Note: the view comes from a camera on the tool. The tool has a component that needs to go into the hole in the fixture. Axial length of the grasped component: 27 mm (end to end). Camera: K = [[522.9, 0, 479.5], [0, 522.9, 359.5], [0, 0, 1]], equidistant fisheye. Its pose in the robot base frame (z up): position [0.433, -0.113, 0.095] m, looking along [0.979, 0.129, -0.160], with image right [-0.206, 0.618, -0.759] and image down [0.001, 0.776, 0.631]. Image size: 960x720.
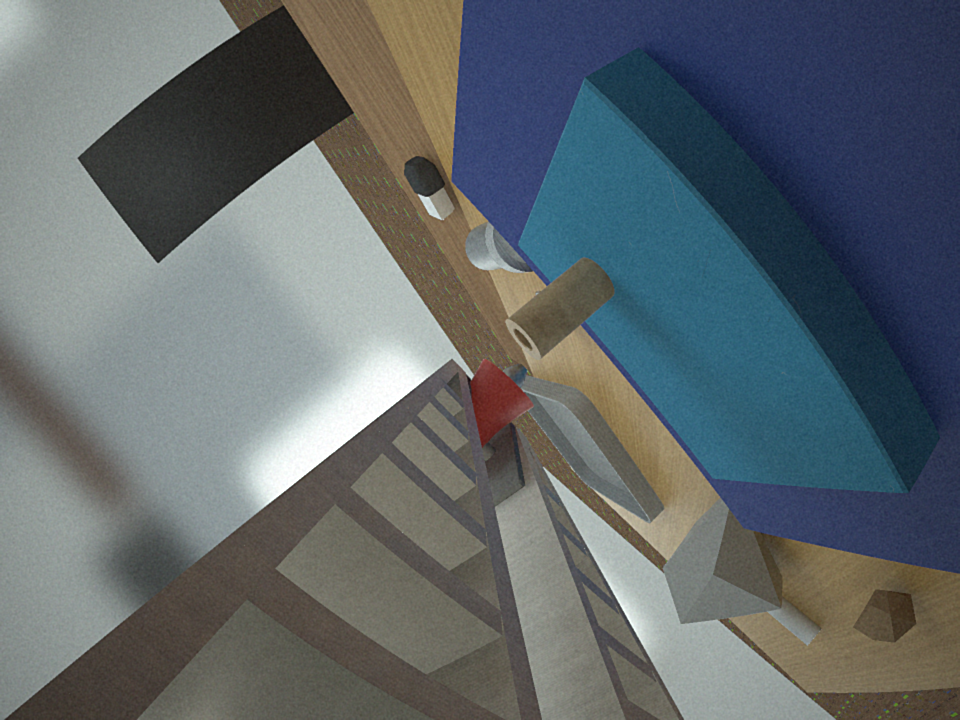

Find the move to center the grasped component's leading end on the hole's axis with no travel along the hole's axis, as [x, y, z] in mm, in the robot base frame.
[-0.8, -4.8, 0.0]

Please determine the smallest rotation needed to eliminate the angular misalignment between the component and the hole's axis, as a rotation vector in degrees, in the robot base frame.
[6, -1, 0]

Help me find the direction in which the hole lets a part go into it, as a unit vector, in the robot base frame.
[0.00, 0.00, -1.00]

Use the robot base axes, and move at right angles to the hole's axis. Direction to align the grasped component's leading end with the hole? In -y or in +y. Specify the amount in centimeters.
-y, 0.48 cm

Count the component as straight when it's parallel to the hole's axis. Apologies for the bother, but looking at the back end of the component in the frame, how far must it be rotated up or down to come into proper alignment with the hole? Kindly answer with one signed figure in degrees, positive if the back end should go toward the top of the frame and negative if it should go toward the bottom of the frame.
+6°

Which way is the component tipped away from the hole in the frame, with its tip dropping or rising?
rising

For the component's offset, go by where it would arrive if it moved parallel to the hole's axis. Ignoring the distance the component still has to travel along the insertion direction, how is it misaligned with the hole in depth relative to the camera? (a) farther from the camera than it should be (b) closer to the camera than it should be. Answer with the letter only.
a

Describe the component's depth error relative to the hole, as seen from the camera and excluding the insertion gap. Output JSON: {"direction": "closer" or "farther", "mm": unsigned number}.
{"direction": "farther", "mm": 1.6}

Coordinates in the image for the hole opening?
[522, 339]

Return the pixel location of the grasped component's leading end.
[523, 367]

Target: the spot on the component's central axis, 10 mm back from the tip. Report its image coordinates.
[492, 400]

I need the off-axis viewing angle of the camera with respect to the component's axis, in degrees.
80°

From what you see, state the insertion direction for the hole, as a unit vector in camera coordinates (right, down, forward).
[0.76, -0.63, 0.16]

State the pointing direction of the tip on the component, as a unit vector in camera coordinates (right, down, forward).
[0.69, -0.71, 0.13]

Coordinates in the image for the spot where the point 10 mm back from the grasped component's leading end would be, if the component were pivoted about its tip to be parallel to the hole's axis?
[488, 396]

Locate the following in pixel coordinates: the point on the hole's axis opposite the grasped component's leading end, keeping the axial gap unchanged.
[511, 349]

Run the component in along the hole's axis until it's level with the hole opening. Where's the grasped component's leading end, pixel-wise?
[535, 357]
